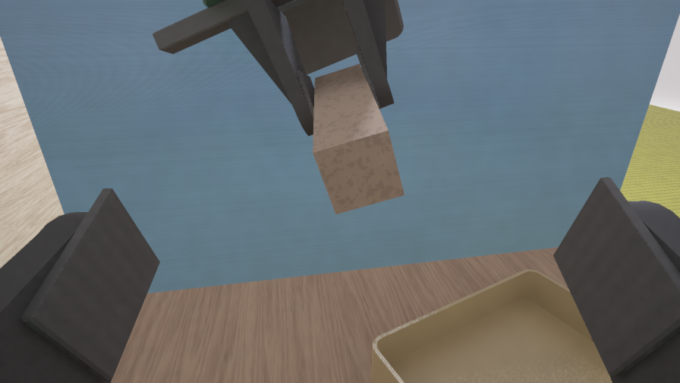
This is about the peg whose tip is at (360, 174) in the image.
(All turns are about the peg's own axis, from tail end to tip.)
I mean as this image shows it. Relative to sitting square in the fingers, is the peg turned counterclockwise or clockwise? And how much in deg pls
clockwise, 5°

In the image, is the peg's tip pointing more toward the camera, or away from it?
toward

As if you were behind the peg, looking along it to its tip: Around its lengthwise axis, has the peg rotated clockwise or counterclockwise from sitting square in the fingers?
counterclockwise
